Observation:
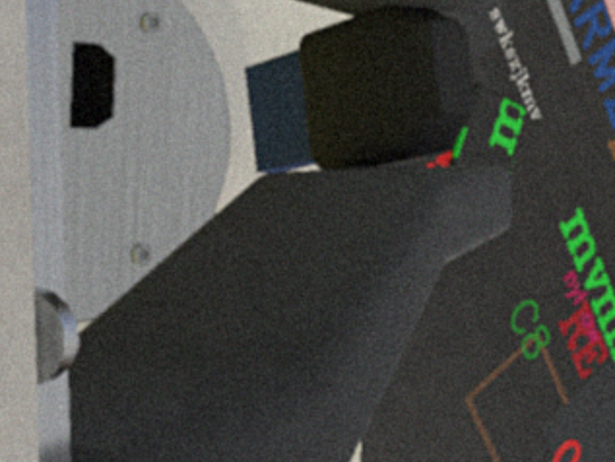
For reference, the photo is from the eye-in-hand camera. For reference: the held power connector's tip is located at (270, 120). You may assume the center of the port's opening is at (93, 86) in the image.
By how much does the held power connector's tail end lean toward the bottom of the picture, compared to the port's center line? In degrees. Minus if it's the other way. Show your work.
Tip at (270, 120)
30 mm back along its center line: (420, 77)
If it were straight, that would be at (395, 128)
The difference has a component of 51.8 px toward the top of the picture
At about 8.04 px/mm, that's 51.8 / 8.04 = 6.4 mm
Its tail end leans asin(6.4 / 30) = 12° that way, so its tip points toward the bottom of the picture
=> -12
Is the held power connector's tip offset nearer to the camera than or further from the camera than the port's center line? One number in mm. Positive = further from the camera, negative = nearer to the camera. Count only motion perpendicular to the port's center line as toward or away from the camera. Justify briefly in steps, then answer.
Tip at (270, 120), port at (93, 86)
Gap along the axis ≈ 63.7 mm
Pushed straight in, it lands at (92, 110)
Its miss has a component of 0.3 px further from the camera
Scale that way ≈ 5.19 px/mm
Offset = 0.3 / 5.19 = 0.1 mm
=> 0.1
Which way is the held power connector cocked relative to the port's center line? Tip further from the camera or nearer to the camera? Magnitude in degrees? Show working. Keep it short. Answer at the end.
Tip at (270, 120)
30 mm back along its center line: (420, 77)
If it were straight, that would be at (395, 128)
The difference has a component of 28.0 px further from the camera
At about 6.38 px/mm, that's 28.0 / 6.38 = 4.4 mm
Its tail end leans asin(4.4 / 30) = 8° that way, so its tip points nearer to the camera
=> 8 degrees nearer
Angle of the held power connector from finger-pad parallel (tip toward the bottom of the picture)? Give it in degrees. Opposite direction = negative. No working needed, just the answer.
9
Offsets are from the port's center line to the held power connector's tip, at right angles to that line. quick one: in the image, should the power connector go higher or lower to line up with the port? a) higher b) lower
a
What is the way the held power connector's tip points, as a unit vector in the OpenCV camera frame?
[-0.72, 0.14, 0.68]
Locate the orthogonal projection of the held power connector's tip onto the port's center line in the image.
(271, 89)
